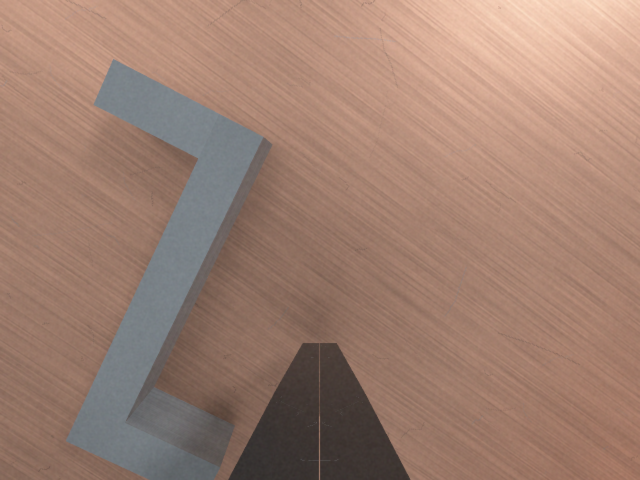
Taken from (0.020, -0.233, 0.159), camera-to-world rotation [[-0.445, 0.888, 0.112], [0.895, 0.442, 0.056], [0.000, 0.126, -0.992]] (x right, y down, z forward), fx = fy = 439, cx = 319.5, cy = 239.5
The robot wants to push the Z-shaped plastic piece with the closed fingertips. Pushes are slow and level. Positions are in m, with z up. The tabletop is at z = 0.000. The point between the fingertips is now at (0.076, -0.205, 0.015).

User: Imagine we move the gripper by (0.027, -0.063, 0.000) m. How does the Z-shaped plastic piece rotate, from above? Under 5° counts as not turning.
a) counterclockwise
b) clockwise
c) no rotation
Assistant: b
